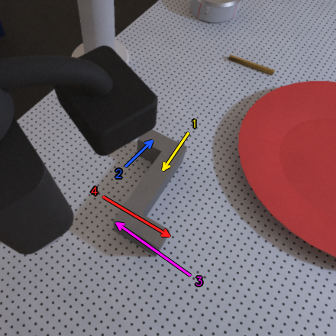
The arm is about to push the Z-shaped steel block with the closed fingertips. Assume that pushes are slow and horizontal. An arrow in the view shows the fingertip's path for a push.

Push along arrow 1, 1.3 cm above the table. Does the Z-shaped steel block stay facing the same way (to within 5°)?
Yes

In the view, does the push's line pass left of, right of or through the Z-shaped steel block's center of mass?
Through it

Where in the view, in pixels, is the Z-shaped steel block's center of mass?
(151, 187)

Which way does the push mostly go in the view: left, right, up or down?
down

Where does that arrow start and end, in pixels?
From (188, 133) to (163, 169)
